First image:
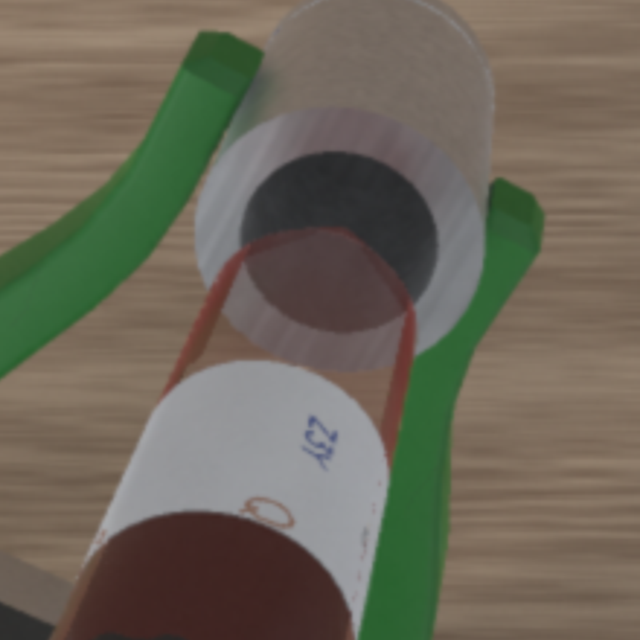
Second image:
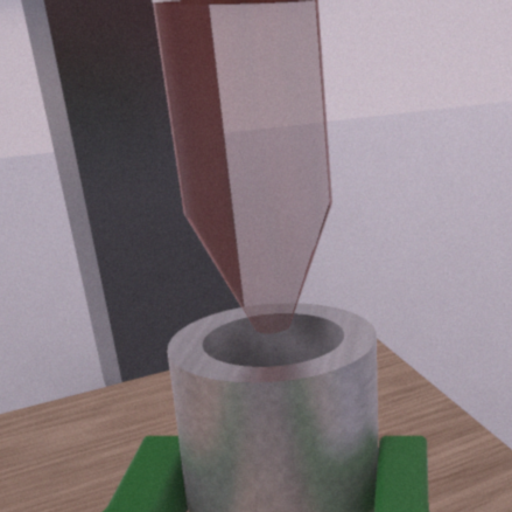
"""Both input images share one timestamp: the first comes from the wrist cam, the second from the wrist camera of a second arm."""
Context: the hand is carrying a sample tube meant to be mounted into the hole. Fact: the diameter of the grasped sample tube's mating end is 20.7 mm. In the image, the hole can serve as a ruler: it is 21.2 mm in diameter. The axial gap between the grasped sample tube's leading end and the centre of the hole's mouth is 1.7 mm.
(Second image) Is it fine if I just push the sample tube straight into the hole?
Yes. It's lined up and straight, so push it straight in.
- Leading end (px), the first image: (336, 248)
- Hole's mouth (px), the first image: (339, 244)
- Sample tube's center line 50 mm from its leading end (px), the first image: (254, 500)
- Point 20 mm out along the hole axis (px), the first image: (318, 328)
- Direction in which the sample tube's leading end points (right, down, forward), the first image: [0.04, -0.44, 0.89]
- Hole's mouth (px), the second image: (274, 337)
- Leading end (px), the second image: (272, 327)
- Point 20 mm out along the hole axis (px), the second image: (264, 207)
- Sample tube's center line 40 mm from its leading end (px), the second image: (242, 44)
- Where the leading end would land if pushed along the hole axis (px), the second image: (273, 337)
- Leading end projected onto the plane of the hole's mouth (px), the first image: (338, 242)
